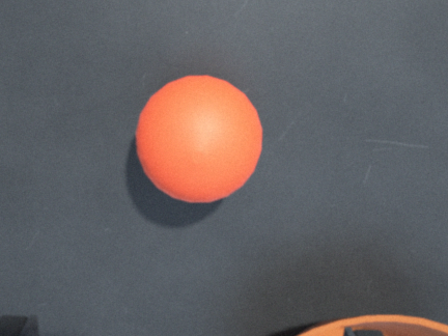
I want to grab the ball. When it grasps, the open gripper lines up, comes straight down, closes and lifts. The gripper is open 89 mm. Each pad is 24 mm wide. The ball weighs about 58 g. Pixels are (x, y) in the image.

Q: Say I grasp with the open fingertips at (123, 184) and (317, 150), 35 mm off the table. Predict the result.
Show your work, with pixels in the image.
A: Way in: clear.
The fingers overlap it by 22 mm from their tips.
Width at the pads: 54 mm
Once gripped, the pads press on it about 15° from head-on.
Weight: about 58 g
Center of mass: (198, 139), 13 mm horizontally from the middle of where it's gripped
The pads can hold that.
Answer: It's held firmly, and lifts cleanly.
